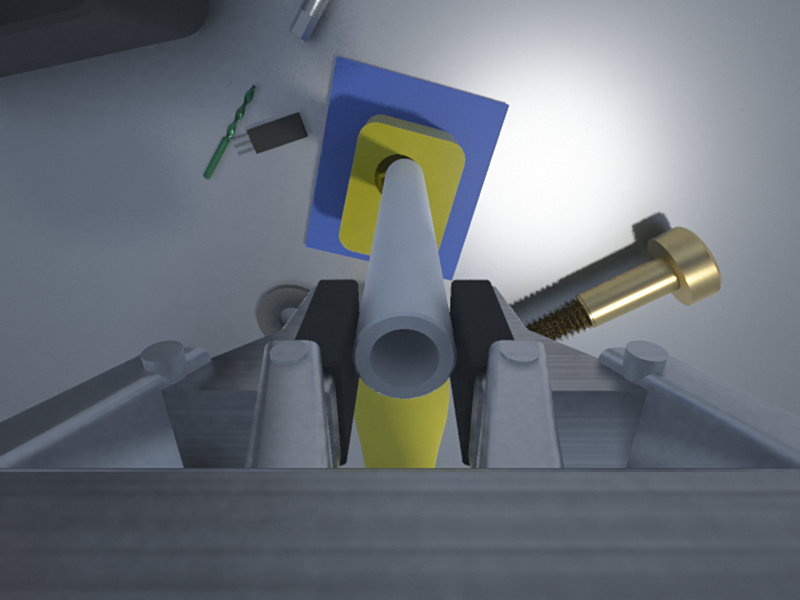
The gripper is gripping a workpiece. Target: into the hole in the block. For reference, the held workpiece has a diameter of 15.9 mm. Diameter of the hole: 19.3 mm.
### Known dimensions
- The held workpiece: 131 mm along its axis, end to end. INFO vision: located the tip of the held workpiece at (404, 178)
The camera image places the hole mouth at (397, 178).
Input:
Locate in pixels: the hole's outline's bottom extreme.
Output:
(398, 201)
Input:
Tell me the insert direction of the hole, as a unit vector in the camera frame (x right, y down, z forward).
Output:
[0.00, -0.44, 0.90]
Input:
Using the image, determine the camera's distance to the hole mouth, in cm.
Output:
19.2 cm
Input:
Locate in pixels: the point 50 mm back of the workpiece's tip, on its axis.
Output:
(404, 212)
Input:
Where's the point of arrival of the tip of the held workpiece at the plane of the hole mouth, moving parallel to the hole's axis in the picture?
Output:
(404, 178)
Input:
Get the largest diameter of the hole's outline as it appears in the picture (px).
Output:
47 px
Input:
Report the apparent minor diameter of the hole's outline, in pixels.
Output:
46 px
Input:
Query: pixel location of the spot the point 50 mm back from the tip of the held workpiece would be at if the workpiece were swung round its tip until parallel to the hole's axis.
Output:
(404, 212)
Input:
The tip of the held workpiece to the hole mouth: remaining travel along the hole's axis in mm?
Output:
Can't tell exactly when looking along the axis: probably 0 to 8 mm. A side view would settle it.
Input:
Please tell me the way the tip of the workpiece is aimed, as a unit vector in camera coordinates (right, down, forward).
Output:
[0.00, -0.44, 0.90]
